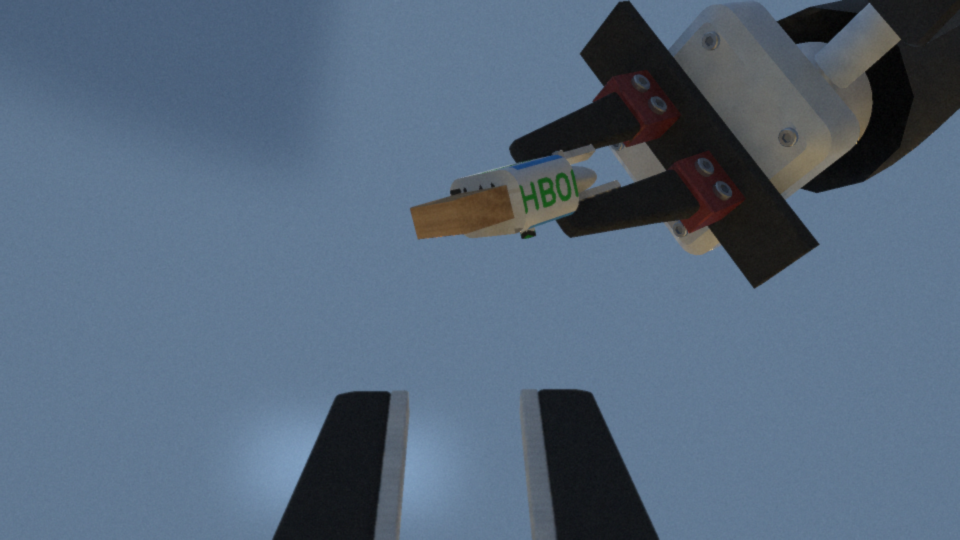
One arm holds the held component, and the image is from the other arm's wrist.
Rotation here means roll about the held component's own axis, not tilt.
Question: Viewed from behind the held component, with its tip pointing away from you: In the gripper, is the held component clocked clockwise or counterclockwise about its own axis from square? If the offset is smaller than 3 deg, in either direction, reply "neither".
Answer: Counterclockwise
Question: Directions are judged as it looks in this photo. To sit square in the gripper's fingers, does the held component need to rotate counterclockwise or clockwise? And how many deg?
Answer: 29 deg counterclockwise
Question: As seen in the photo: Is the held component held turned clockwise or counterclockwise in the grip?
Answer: Clockwise
